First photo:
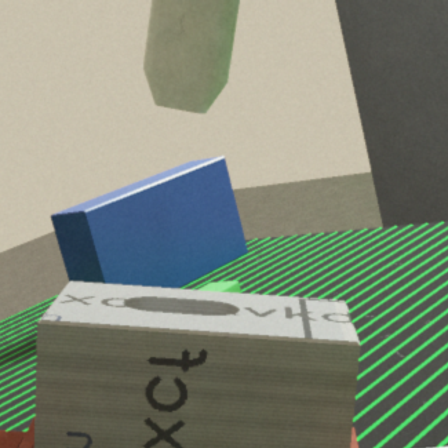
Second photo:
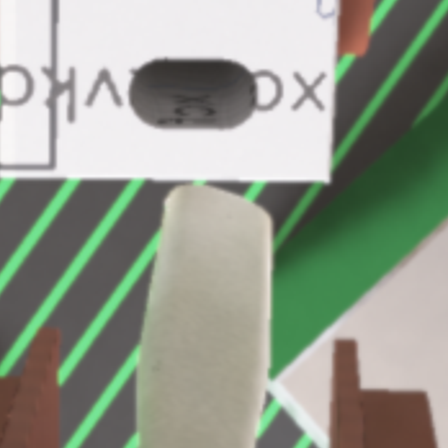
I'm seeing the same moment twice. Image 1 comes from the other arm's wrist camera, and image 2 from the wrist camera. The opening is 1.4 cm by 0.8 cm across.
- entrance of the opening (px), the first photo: x=181, y=305
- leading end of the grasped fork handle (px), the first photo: x=180, y=109
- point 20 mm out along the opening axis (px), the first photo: x=191, y=137
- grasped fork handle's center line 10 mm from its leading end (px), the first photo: x=192, y=23
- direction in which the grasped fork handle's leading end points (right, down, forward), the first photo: [-0.16, 0.96, 0.25]
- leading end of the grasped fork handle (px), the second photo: x=220, y=203
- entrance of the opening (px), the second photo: x=193, y=94
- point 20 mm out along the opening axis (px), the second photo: x=202, y=148
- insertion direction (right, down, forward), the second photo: [-0.12, -0.30, 0.95]
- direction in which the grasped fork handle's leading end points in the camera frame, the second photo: [-0.04, -0.29, 0.95]
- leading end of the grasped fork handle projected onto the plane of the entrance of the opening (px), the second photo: x=208, y=137
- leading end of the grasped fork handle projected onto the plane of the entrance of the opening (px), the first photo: x=170, y=296
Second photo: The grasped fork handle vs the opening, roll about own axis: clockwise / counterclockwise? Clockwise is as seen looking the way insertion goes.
clockwise
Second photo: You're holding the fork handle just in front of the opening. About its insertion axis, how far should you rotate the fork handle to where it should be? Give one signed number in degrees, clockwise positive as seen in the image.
-17°
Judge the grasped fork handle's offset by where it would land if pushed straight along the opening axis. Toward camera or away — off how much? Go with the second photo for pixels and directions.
5.0 mm away from the camera.
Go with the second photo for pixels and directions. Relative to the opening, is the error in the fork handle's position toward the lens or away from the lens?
Away from the lens
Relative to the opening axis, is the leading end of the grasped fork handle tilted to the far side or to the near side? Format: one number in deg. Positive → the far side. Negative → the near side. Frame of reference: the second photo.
1
